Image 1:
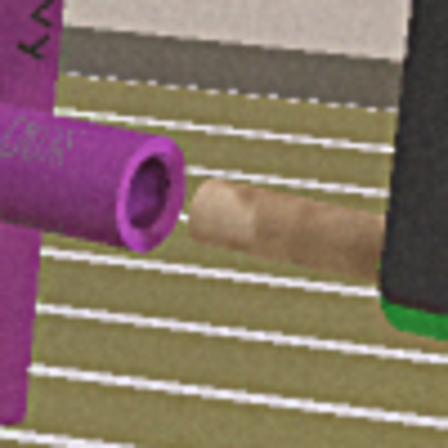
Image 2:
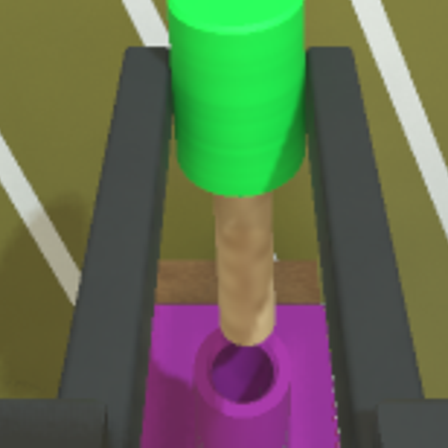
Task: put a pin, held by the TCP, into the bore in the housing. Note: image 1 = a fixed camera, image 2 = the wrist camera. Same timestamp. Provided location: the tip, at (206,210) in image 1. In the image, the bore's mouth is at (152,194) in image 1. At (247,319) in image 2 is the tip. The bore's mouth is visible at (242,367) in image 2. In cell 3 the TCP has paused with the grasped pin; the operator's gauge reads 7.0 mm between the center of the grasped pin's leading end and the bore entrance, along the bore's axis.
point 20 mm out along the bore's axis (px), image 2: (242,234)
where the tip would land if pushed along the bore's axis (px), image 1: (148,198)
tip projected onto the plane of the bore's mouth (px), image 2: (246,364)

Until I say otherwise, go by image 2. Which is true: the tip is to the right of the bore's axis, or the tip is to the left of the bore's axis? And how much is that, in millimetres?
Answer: 0.5 mm right
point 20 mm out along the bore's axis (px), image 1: (320,229)
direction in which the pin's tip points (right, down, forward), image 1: [-0.73, -0.28, 0.63]

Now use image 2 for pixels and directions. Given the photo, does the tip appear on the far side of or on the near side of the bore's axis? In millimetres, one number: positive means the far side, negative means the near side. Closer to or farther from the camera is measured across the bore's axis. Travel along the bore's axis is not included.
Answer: 0.3
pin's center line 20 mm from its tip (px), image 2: (242,179)

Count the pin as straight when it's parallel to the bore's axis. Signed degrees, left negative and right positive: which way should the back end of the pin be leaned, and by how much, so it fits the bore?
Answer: +2°
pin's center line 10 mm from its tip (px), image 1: (293,230)
